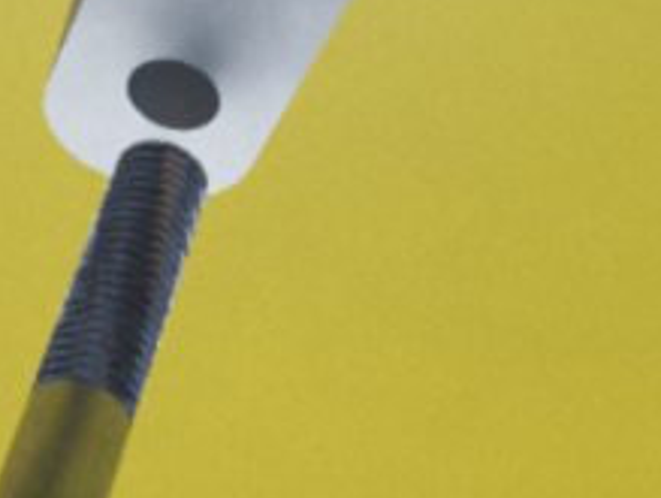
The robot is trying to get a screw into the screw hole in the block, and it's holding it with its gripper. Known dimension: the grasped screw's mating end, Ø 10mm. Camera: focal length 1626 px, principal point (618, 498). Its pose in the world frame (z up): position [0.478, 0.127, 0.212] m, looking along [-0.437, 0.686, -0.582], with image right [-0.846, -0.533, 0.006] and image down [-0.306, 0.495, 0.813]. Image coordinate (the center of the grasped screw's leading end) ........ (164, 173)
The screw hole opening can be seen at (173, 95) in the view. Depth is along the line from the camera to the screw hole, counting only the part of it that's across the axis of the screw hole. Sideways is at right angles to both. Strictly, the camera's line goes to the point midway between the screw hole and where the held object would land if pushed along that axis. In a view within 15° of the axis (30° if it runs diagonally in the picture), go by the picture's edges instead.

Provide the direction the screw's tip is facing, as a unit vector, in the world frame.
[-0.08, 0.03, -1.00]
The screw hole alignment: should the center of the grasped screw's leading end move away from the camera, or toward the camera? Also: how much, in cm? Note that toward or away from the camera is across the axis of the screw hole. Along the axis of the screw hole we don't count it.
away, 0.03 cm
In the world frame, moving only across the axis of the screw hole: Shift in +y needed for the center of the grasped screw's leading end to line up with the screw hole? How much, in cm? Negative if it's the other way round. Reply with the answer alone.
+0.05
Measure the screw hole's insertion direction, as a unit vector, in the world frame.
[0.00, 0.00, -1.00]
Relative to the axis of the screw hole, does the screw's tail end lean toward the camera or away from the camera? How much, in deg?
toward, 2.4°
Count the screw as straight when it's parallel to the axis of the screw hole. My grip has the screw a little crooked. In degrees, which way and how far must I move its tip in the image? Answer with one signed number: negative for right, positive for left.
4.3°
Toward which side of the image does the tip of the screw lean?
Right
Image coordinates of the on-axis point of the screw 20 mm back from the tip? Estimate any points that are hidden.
(119, 301)
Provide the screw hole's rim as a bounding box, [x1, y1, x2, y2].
[126, 58, 220, 130]
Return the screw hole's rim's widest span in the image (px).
97 px
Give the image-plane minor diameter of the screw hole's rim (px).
68 px
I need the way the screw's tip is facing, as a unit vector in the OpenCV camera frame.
[0.05, -0.77, 0.63]
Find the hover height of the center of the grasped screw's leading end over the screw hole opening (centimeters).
1.25 cm
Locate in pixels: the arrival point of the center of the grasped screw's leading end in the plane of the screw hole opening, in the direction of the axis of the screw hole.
(181, 95)
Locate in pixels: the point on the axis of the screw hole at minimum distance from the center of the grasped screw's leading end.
(156, 173)
